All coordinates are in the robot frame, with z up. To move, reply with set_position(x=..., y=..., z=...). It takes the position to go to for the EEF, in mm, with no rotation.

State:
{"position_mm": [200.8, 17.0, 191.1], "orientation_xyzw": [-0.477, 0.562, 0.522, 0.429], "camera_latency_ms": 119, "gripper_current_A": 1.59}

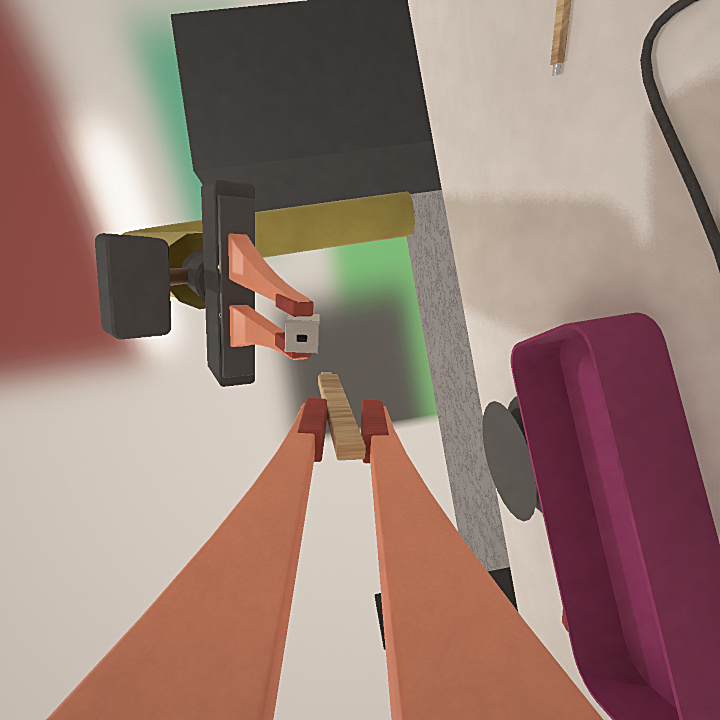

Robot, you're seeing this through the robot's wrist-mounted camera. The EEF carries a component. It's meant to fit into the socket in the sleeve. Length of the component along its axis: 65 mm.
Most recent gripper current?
1.59 A
